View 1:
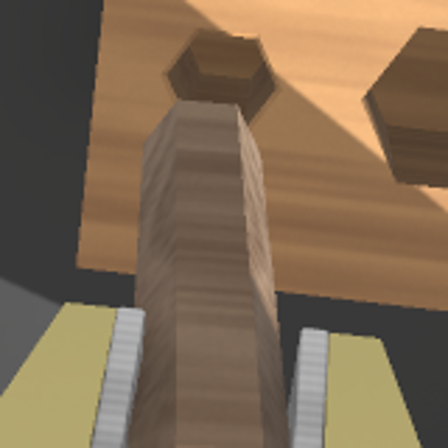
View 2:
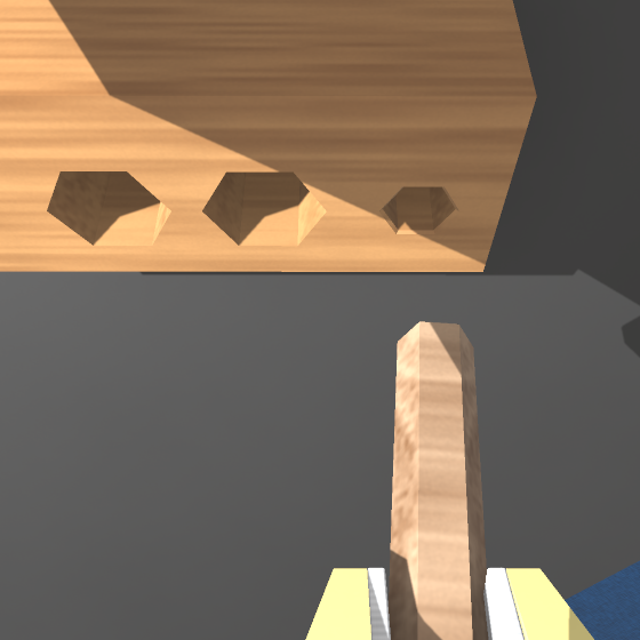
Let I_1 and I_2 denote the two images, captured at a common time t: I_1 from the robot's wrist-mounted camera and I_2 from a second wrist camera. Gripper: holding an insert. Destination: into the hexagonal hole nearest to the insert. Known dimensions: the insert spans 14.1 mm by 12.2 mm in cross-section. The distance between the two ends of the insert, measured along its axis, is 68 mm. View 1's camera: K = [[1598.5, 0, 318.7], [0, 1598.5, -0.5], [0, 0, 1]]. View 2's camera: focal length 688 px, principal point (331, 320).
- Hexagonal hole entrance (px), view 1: (221, 82)
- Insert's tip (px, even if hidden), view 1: (201, 145)
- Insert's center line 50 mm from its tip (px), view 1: (208, 386)
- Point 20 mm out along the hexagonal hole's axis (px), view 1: (213, 123)
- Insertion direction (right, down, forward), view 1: [-0.01, -0.21, 0.98]
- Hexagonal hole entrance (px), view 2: (419, 211)
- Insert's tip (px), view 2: (435, 340)
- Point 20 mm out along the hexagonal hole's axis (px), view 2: (426, 288)
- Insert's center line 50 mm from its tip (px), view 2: (438, 616)
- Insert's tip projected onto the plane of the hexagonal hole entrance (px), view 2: (422, 213)
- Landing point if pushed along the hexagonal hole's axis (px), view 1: (216, 77)

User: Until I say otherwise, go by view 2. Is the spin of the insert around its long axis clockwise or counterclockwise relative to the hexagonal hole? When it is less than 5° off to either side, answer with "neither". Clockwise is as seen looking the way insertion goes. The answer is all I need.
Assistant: neither

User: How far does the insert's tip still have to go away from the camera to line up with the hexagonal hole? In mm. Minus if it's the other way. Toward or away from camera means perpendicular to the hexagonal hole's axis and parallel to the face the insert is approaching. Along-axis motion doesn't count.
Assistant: -0.8

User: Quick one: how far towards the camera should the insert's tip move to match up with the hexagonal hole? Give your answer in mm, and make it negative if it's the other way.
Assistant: 0.8

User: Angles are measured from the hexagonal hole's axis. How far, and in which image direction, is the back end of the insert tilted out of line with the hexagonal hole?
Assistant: 4° to the left

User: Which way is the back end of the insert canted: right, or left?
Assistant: It's canted left.

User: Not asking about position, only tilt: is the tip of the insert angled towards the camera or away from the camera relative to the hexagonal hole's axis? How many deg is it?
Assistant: Away, 9°

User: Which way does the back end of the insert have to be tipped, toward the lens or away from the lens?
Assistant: Away from the lens
